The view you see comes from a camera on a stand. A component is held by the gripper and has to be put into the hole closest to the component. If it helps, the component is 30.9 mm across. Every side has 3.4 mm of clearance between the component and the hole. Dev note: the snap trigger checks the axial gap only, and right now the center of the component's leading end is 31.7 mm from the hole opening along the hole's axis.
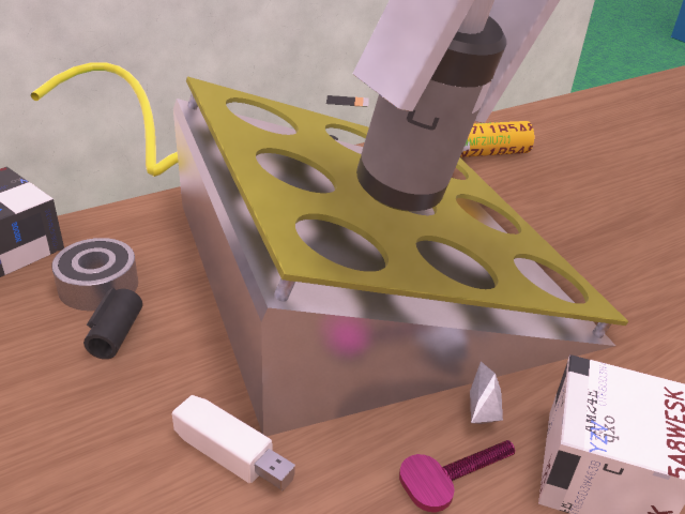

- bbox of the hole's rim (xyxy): [295, 213, 388, 271]
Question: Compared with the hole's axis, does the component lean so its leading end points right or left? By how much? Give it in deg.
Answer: 6° right
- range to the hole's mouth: 25.8 cm
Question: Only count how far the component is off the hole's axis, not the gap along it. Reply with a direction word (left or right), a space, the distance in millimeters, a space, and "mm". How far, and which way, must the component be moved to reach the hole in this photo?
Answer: left 9.3 mm
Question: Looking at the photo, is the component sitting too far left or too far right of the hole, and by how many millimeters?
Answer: Too far right, 9.3 mm
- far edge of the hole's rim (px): [351, 223]
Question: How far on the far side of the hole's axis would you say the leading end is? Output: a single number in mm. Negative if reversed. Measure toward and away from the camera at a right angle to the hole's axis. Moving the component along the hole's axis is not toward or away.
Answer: -7.3
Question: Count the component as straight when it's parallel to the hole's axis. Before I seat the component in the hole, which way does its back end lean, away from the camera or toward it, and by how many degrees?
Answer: Toward the camera, by 17 degrees.
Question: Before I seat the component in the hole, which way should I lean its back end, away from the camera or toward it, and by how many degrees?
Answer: Away from the camera, by 17 degrees.
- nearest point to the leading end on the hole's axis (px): [377, 167]
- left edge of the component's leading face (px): [362, 171]
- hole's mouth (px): [342, 241]
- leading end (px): [398, 185]
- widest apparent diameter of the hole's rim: 101 px
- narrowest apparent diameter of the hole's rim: 42 px
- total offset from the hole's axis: 11.9 mm
